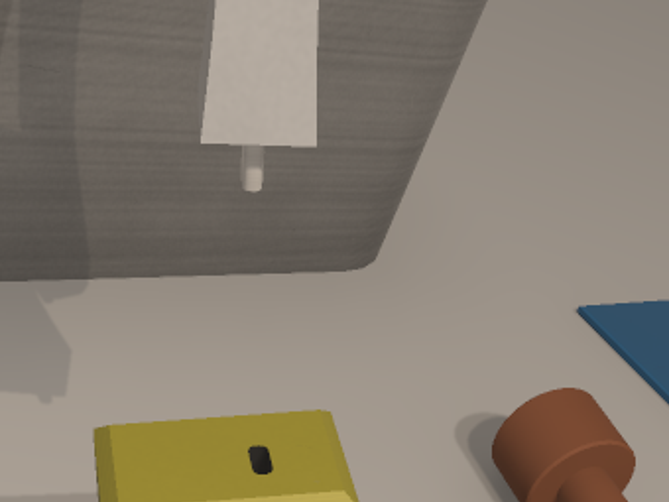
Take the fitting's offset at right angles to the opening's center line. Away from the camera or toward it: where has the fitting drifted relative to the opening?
Away from it
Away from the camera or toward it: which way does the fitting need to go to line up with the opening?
toward
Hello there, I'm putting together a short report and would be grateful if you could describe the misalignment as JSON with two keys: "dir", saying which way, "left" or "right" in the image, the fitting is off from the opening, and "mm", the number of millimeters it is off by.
{"dir": "left", "mm": 2.0}
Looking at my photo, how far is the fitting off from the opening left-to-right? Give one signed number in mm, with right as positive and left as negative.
-2.0 mm
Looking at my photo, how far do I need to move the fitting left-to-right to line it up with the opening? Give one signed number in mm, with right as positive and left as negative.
+2.0 mm
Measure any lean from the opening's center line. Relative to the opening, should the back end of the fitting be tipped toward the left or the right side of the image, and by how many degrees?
Toward the left side, 1.8 degrees
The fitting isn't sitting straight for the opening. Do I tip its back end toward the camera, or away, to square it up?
Toward
